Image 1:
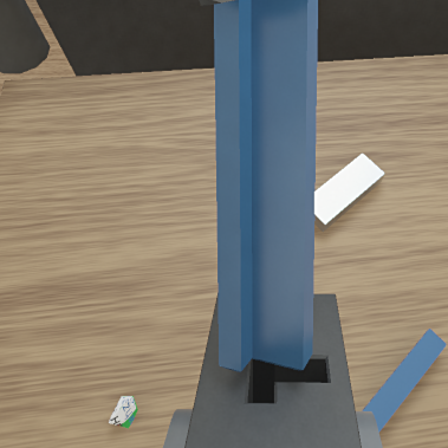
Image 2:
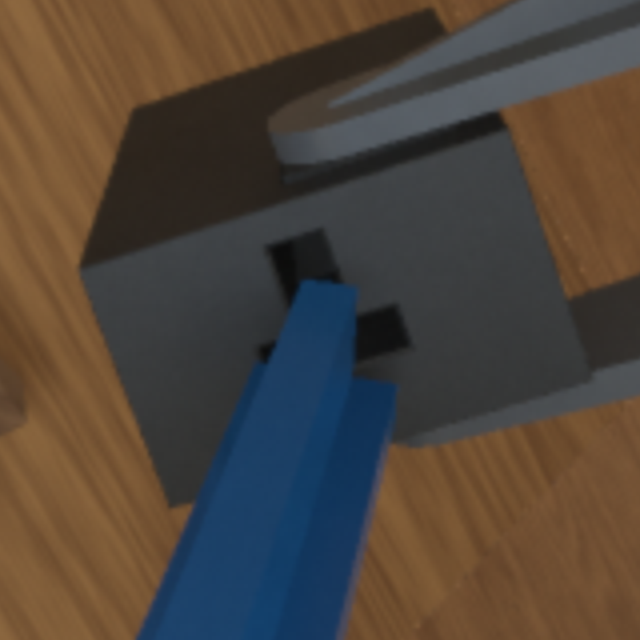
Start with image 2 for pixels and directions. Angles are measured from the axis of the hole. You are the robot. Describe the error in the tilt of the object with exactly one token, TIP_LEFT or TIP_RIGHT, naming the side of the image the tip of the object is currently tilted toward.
TIP_RIGHT
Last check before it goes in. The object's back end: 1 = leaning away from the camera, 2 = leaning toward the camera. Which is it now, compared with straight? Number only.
1
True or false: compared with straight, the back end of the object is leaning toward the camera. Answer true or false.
false
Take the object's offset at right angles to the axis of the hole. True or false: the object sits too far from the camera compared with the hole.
True
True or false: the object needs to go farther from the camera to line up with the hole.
False
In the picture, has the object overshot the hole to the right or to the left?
It has overshot to the right.
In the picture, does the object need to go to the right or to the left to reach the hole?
It needs to go to the left.
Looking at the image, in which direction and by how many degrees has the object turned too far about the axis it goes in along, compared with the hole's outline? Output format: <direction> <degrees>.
clockwise 22.1
